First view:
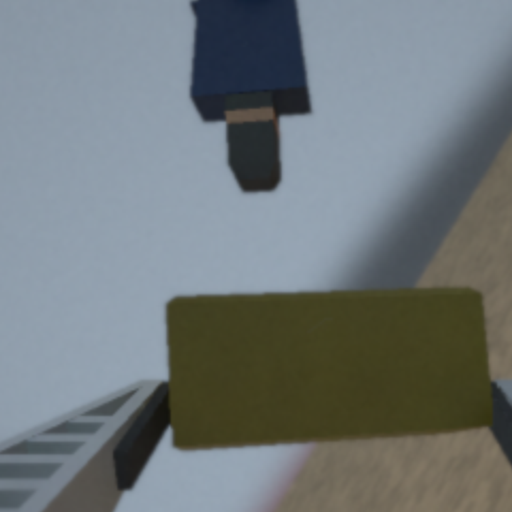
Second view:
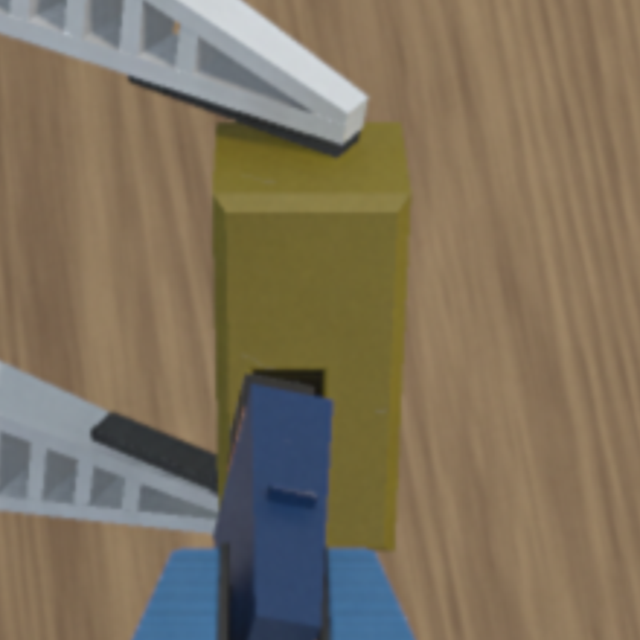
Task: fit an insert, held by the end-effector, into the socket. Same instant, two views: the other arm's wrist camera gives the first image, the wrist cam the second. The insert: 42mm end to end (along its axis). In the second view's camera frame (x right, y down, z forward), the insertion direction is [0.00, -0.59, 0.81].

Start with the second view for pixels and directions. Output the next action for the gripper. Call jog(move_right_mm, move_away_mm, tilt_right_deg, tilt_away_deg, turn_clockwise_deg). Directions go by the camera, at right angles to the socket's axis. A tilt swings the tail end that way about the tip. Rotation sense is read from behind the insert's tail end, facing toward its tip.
jog(1.7, 10.1, 0, -2, -13)
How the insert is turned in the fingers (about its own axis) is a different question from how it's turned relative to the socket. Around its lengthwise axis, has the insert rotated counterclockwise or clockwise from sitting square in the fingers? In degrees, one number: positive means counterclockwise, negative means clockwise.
-13
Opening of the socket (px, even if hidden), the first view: (331, 301)
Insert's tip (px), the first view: (255, 185)
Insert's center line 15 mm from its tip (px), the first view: (252, 86)
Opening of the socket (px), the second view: (288, 403)
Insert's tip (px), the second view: (271, 399)
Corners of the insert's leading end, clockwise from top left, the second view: (252, 374), (301, 383), (289, 424), (242, 415)
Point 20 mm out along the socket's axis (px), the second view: (289, 505)
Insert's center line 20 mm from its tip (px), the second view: (271, 518)
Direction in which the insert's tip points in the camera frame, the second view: [0.00, -0.61, 0.79]
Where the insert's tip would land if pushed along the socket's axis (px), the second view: (271, 317)
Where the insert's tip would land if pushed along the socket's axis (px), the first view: (263, 301)
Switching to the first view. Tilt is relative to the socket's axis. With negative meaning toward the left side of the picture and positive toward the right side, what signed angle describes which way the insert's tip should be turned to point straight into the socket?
+2°
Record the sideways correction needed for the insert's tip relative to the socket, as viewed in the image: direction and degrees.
Right, 2°
